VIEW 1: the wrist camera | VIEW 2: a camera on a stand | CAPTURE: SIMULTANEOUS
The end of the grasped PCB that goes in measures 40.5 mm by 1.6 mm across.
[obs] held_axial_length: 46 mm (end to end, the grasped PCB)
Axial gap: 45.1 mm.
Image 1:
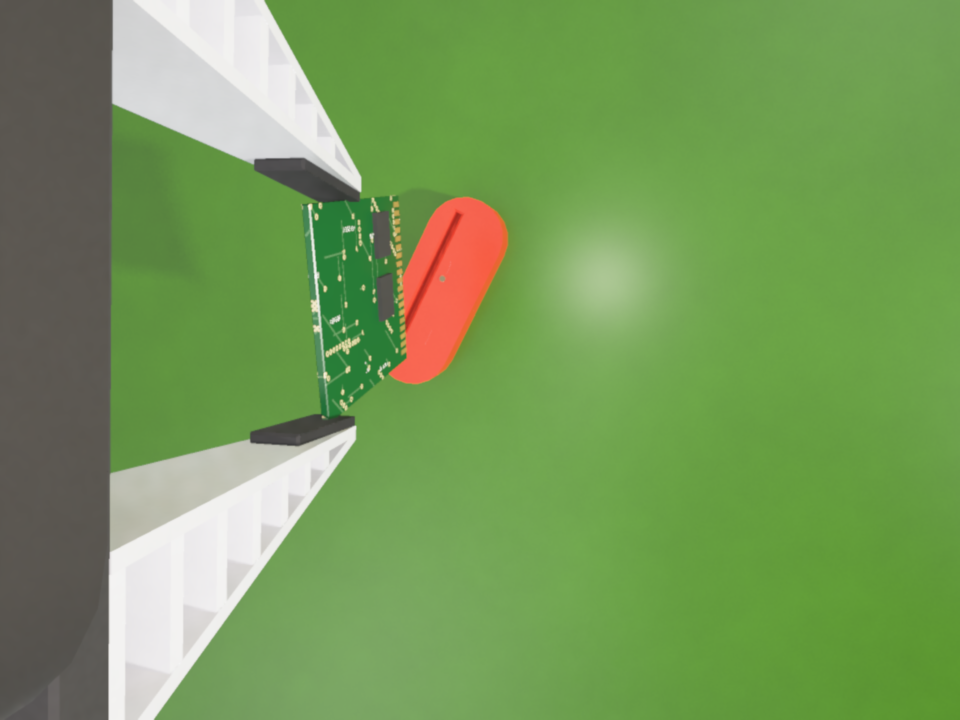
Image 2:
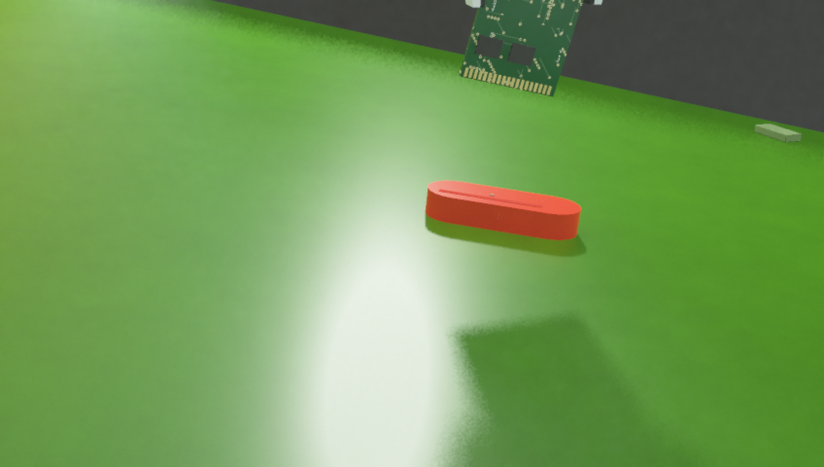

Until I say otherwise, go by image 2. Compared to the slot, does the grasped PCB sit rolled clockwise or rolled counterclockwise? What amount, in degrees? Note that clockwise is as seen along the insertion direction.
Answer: counterclockwise, 26.1°

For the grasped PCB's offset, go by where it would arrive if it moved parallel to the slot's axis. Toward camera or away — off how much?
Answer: 5.3 mm away from the camera.

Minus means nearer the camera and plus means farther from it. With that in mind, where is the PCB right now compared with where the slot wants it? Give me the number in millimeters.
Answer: +5.3 mm

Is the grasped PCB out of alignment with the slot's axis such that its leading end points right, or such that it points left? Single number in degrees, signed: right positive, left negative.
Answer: -9.0

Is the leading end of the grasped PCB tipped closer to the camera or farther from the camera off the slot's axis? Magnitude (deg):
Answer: closer, 1.6°

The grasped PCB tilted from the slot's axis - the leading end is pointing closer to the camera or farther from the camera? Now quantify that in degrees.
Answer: closer, 1.6°
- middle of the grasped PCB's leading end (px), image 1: [400, 279]
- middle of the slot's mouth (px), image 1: [430, 272]
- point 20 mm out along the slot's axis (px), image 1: [411, 271]
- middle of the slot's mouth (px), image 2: [490, 198]
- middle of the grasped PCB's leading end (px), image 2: [506, 86]
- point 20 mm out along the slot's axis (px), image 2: [496, 150]
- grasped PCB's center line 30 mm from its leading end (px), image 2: [528, 12]
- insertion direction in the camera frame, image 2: [-0.10, 0.94, 0.33]
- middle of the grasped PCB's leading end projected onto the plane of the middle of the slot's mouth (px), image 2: [492, 195]
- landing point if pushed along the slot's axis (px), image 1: [444, 279]

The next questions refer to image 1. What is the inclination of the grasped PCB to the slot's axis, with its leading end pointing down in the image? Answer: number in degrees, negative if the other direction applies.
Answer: -8.9

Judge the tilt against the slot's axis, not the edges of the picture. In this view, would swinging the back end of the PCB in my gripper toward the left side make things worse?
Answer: Yes

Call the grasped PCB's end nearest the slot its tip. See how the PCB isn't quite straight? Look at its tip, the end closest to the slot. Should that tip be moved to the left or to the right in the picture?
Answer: Left
